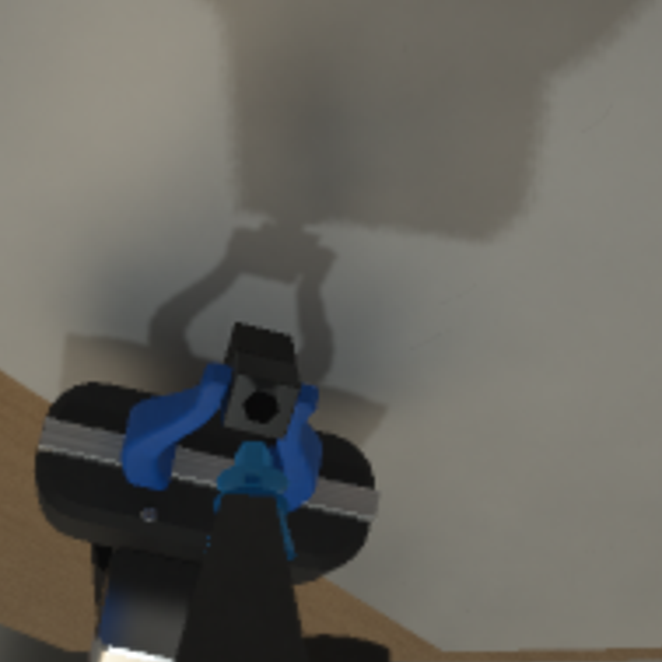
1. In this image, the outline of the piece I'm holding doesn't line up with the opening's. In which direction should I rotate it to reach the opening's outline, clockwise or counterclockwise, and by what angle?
Clockwise, 13°.

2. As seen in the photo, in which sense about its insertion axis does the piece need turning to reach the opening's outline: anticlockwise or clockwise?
clockwise

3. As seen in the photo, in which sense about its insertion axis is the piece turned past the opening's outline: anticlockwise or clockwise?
anticlockwise

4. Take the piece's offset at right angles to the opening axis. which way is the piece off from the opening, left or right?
left

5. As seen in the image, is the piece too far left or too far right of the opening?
Too far left

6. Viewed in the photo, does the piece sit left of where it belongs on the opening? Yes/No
Yes
